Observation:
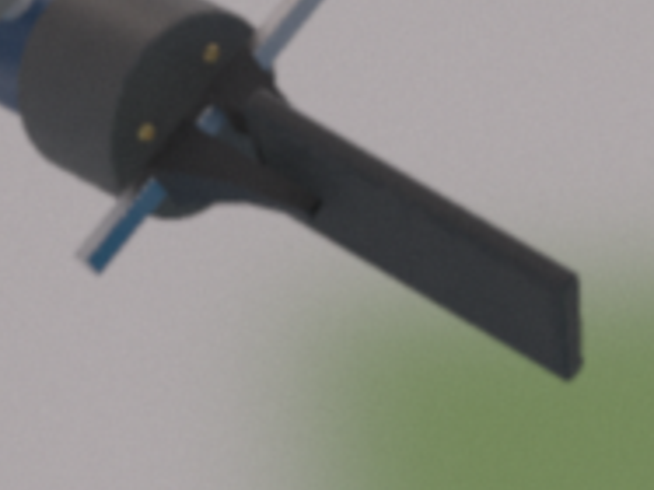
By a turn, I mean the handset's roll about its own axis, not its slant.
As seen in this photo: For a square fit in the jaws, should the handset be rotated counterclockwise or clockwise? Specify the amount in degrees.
12.1° counterclockwise

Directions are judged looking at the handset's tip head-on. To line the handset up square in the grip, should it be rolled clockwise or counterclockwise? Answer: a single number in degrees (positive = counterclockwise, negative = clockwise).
+12.1

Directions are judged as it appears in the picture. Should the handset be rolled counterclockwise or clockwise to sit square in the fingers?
counterclockwise
